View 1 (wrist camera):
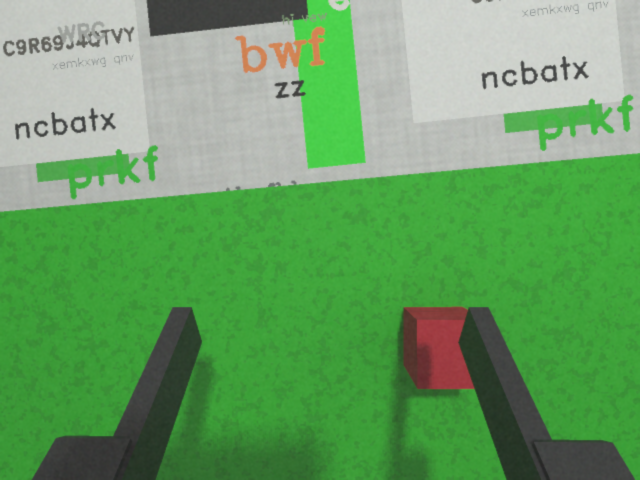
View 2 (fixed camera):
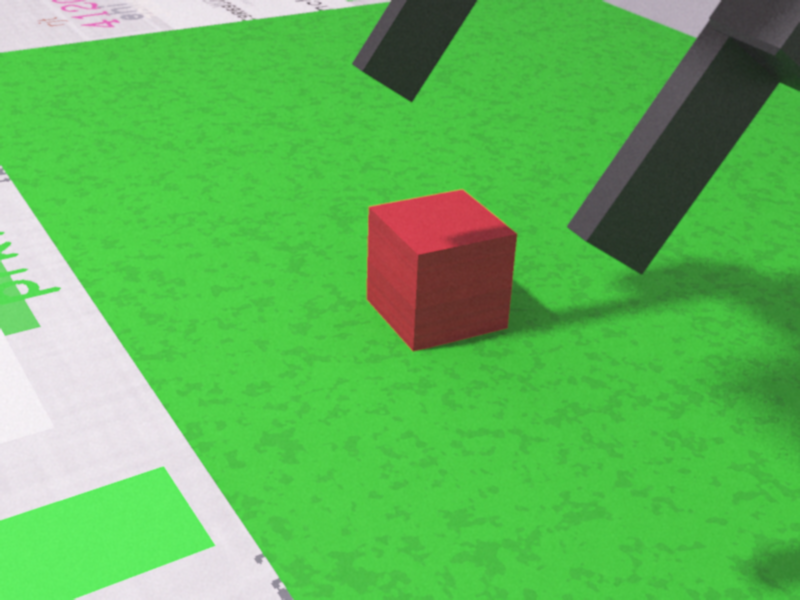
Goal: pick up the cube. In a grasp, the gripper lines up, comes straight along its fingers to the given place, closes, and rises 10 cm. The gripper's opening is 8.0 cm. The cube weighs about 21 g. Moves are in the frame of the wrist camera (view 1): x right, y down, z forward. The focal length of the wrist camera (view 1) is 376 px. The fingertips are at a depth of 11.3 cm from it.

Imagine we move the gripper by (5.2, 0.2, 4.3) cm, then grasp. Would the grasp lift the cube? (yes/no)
yes

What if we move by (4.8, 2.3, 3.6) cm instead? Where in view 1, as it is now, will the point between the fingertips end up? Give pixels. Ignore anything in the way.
(446, 363)

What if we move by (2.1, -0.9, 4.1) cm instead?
(377, 281)

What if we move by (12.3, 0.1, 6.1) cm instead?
(591, 296)
